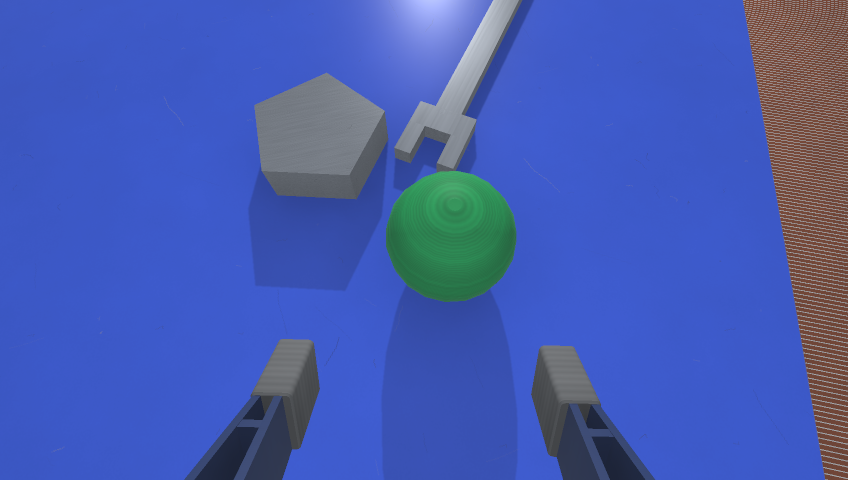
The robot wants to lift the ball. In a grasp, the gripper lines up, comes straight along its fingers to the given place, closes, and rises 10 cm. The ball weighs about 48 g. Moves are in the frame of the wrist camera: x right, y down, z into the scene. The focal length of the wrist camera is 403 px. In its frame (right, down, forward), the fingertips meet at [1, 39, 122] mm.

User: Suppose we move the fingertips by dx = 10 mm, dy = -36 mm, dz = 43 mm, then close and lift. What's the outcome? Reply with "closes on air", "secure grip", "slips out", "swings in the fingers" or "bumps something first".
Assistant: secure grip

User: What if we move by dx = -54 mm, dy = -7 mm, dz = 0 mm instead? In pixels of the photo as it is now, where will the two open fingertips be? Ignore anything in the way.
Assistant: [141, 341] and [357, 347]

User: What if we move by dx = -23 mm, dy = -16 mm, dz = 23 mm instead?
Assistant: [270, 301] and [452, 306]

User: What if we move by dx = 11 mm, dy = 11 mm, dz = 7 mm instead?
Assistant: [356, 391] and [561, 396]

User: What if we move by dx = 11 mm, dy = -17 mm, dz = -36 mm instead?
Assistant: [323, 338] and [632, 346]
